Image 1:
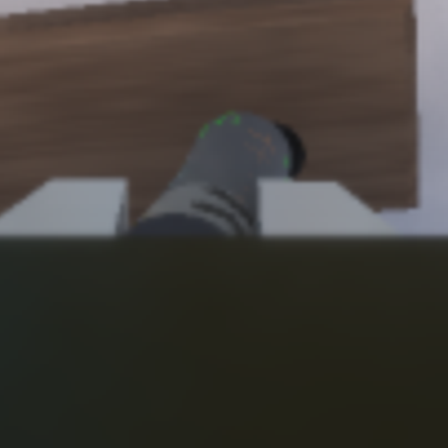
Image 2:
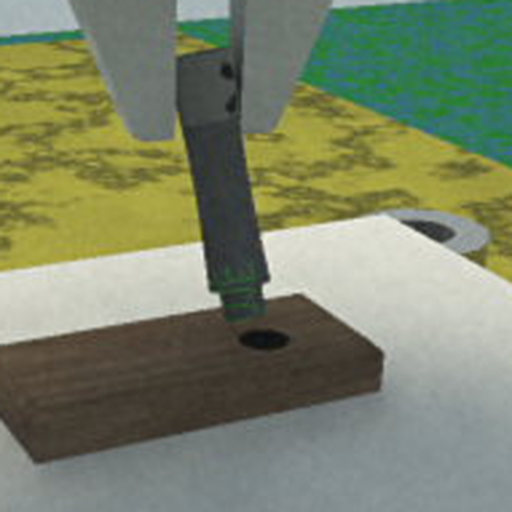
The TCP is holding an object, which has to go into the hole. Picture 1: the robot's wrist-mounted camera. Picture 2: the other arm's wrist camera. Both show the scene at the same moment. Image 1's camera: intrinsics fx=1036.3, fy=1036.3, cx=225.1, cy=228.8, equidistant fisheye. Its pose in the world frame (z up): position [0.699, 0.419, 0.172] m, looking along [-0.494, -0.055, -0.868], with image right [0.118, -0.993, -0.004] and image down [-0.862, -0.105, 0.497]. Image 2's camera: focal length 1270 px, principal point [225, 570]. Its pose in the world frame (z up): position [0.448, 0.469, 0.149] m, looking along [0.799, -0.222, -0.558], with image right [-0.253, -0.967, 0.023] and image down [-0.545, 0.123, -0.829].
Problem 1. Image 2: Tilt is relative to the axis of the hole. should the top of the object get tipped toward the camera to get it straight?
yes

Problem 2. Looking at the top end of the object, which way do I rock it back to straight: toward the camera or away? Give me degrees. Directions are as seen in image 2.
Toward the camera, 8°

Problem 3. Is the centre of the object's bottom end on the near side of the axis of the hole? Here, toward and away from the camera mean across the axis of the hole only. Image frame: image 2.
no

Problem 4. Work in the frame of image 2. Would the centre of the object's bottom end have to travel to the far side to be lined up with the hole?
no

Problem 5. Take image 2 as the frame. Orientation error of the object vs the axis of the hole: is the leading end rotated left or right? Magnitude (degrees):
12° right

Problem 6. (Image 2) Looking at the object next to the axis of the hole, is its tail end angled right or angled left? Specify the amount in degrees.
12° left

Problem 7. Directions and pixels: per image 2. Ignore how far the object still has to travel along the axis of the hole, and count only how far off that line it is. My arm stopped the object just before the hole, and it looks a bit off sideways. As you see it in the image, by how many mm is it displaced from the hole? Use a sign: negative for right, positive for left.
+3.5 mm

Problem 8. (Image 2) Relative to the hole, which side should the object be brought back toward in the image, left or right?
Right
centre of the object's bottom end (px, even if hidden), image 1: [247, 147]
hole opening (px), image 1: [267, 156]
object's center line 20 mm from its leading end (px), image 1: [222, 194]
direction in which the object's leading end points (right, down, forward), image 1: [0.14, -0.31, 0.94]
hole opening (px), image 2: [264, 339]
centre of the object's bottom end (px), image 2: [245, 315]
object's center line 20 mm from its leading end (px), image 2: [224, 200]
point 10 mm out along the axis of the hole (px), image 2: [266, 285]
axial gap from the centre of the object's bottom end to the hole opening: 3.6 mm
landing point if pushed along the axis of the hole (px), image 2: [244, 335]
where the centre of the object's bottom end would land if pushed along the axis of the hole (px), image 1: [246, 134]

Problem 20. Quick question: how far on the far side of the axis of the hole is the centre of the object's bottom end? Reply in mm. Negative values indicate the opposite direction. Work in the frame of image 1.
-3.1
